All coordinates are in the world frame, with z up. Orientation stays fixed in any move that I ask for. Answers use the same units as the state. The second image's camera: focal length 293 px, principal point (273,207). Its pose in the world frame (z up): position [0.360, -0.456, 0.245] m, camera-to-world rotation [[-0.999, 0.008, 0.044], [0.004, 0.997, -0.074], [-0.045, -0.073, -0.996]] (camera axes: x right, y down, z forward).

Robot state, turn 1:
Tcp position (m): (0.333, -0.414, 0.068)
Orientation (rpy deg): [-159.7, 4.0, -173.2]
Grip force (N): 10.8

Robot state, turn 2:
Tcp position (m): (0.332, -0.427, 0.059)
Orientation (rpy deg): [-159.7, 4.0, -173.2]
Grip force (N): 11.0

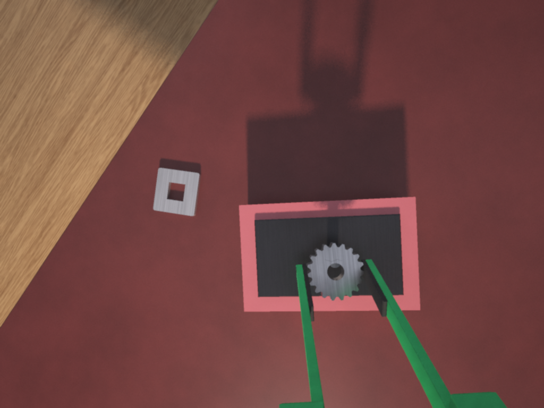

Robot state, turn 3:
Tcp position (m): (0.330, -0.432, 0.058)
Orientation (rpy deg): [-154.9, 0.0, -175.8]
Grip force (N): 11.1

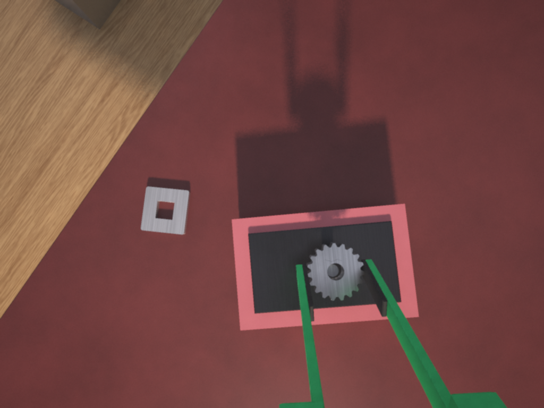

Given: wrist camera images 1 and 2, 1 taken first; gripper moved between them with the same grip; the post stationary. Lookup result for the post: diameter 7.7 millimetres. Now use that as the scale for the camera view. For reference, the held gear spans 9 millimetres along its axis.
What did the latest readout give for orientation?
[-154.9, 0.0, -175.8]

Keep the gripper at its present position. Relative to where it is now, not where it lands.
(0.000, 0.000, 0.000)

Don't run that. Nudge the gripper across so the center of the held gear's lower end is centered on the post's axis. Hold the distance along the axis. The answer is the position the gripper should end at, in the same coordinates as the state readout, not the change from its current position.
(0.330, -0.431, 0.058)
